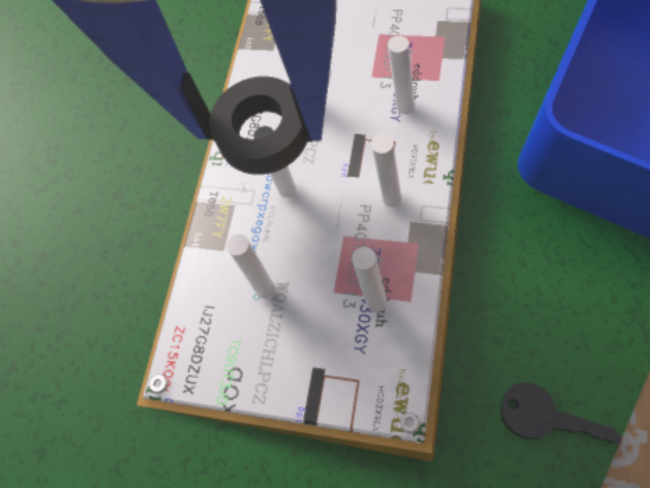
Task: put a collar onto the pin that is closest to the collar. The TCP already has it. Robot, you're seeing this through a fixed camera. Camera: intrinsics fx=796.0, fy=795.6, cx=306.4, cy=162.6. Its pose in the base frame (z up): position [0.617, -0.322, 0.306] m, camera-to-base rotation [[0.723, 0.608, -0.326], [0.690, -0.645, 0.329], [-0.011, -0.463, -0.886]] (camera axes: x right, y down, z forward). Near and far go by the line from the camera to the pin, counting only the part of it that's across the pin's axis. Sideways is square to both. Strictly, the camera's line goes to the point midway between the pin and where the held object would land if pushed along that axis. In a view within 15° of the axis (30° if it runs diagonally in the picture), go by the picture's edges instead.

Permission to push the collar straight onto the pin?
Yes. It's lined up and straight, so guide it straight on.
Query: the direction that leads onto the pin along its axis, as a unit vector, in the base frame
[0.14, 0.09, -0.99]
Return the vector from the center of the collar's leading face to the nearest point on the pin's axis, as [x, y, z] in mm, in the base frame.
[-1.0, 0.3, -0.1]
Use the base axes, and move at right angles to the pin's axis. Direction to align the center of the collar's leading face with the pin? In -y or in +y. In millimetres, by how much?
0.3 mm +y
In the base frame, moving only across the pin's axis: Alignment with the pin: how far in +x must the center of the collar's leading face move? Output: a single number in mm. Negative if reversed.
-1.0
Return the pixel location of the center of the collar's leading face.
(263, 133)
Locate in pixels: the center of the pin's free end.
(263, 134)
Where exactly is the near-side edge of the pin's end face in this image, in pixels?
(267, 143)
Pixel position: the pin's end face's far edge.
(260, 126)
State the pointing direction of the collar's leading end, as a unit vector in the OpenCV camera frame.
[0.17, 0.48, 0.86]
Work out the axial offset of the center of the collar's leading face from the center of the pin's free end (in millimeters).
2.3
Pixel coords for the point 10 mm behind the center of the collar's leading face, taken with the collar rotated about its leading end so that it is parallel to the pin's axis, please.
(257, 119)
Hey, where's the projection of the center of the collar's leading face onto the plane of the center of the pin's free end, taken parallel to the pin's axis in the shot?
(265, 136)
